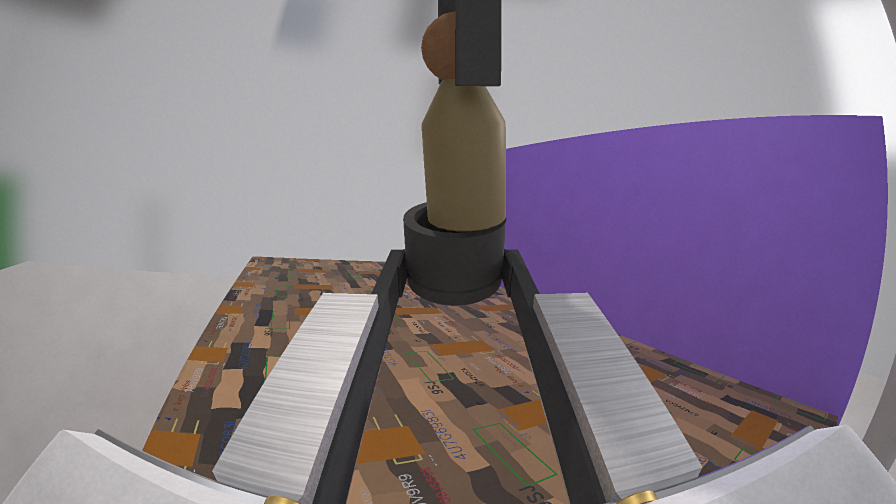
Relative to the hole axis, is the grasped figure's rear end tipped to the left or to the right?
left

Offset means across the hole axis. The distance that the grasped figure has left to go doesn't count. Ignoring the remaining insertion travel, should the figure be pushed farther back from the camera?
Yes.

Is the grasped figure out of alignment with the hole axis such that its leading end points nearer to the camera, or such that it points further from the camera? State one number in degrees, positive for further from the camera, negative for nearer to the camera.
-2

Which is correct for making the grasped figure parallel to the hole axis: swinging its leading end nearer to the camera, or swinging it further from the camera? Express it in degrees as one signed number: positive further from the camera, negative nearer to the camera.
2

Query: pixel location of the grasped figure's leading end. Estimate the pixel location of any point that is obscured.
x=466, y=217

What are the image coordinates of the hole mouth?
x=454, y=215

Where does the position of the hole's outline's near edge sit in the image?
x=453, y=232

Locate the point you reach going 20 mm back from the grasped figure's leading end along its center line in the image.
x=464, y=158

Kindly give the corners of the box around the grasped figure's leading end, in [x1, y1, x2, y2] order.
[429, 205, 504, 231]

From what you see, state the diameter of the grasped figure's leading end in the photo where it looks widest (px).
75 px

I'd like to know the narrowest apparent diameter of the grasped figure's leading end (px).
26 px

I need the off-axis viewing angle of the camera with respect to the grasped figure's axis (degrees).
70 degrees

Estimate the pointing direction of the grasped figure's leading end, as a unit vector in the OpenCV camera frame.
[0.05, 0.91, 0.42]

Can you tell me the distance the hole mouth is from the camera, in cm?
12.0 cm

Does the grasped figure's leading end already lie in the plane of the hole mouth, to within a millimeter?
yes

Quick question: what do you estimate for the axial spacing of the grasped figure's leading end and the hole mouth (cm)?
0.09 cm

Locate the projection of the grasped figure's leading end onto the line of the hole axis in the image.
x=454, y=213

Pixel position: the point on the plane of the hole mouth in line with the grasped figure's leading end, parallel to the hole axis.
x=466, y=219
